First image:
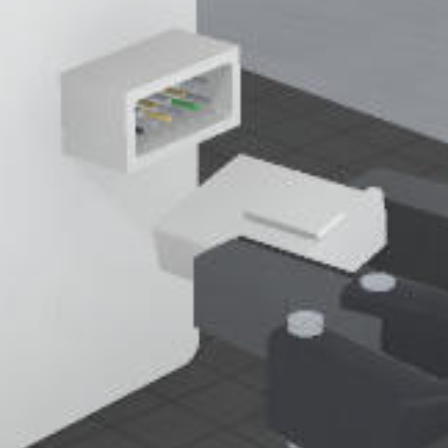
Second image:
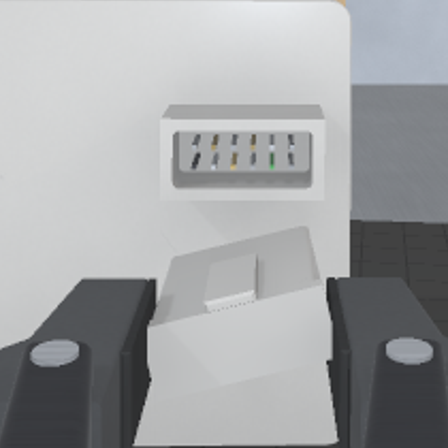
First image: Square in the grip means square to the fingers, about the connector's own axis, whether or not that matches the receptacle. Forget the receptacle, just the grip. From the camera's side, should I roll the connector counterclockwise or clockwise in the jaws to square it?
clockwise
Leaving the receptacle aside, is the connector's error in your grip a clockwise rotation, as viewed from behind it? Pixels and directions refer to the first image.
No
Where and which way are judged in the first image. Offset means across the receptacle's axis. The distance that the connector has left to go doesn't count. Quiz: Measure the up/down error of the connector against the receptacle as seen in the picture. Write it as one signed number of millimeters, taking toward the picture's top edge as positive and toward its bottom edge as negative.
-13.5 mm
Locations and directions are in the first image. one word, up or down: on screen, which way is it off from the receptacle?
down
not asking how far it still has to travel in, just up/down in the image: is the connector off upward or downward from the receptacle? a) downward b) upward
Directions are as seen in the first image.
a
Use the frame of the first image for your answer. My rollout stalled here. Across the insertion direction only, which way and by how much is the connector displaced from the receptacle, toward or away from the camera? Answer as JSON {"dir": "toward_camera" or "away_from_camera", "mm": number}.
{"dir": "away_from_camera", "mm": 8.0}
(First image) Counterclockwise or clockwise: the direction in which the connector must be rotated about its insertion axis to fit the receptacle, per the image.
clockwise
